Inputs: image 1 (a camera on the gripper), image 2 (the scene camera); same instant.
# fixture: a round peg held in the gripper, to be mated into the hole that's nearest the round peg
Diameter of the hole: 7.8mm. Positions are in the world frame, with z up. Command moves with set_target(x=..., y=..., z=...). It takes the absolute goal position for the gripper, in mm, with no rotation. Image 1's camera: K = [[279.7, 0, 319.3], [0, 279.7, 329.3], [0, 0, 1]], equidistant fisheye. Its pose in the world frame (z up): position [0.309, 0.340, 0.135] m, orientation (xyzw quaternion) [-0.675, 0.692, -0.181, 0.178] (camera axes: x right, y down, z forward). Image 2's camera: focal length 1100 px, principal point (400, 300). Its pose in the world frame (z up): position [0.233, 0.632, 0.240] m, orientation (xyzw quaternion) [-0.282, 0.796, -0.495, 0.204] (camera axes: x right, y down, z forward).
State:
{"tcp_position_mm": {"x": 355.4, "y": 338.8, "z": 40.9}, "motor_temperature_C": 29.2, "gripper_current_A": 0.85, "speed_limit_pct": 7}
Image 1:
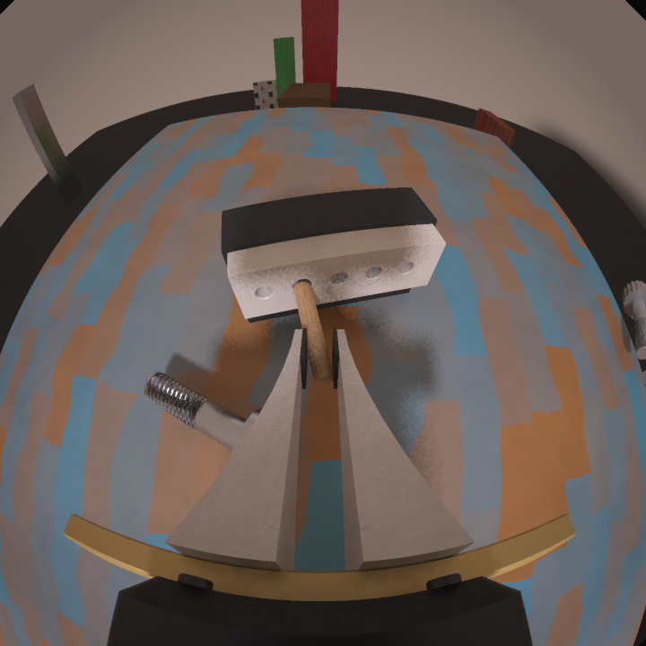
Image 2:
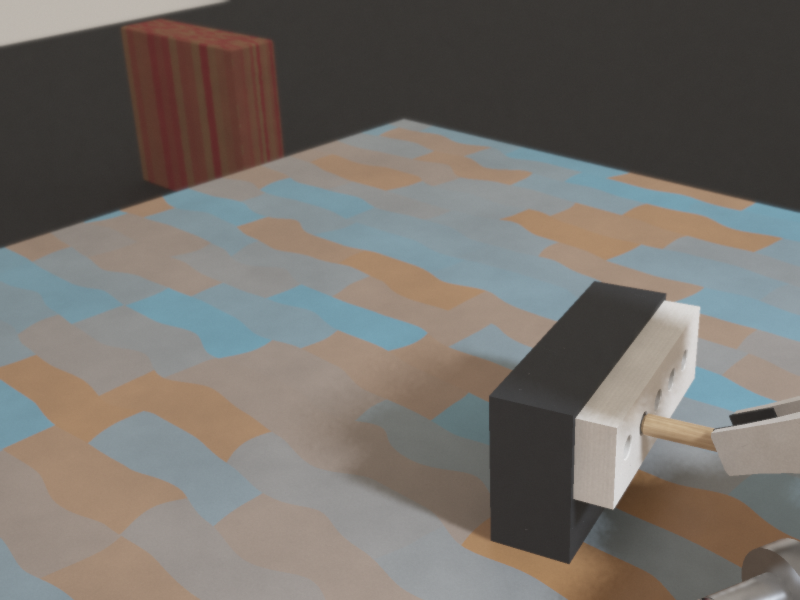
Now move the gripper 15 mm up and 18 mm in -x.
set_target(x=337.4, y=338.8, z=55.9)
